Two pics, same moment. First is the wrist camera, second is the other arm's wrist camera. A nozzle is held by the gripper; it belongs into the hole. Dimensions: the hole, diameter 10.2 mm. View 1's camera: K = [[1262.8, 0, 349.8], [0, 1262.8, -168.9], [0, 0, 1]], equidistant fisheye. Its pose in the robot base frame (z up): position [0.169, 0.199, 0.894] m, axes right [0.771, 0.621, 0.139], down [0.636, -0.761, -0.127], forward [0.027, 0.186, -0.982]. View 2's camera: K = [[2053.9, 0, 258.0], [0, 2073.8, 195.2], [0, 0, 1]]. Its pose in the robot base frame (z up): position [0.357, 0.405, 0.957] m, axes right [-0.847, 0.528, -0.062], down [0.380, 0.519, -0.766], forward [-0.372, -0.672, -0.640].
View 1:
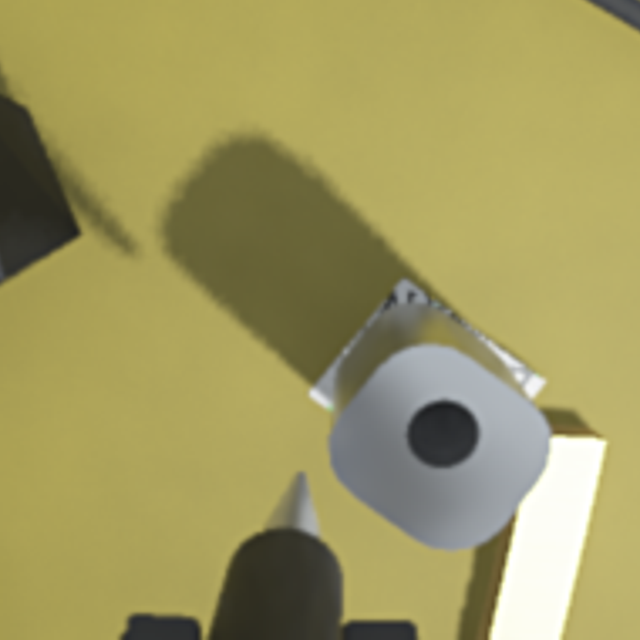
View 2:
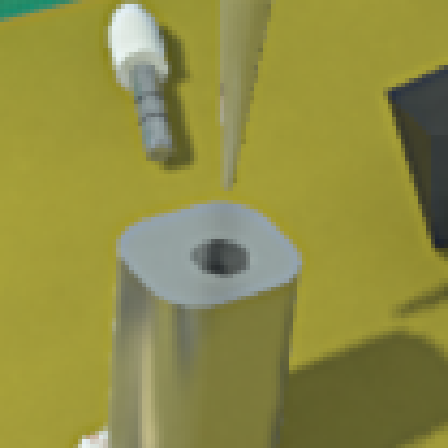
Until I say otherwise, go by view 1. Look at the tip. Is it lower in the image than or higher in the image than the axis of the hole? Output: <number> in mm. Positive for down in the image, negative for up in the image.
6.3
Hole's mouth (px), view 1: [443, 434]
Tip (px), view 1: [300, 477]
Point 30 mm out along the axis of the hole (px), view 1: [461, 492]
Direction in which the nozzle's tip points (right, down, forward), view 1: [0.00, 0.24, 0.97]
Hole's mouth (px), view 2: [221, 257]
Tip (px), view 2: [227, 187]
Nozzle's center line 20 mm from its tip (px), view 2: [236, 90]
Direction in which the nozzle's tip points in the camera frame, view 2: [-0.09, 0.82, 0.56]
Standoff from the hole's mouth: 0.2 mm
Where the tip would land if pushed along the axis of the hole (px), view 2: [227, 187]
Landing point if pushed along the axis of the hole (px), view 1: [300, 477]
